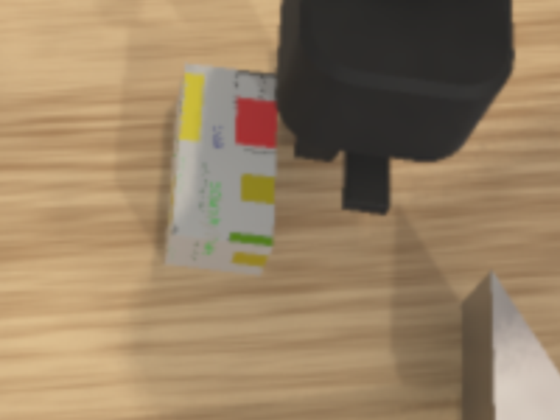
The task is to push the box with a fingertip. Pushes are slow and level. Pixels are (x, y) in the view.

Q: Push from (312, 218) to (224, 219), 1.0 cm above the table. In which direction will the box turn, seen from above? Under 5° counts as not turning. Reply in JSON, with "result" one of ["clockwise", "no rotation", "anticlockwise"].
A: {"result": "clockwise"}
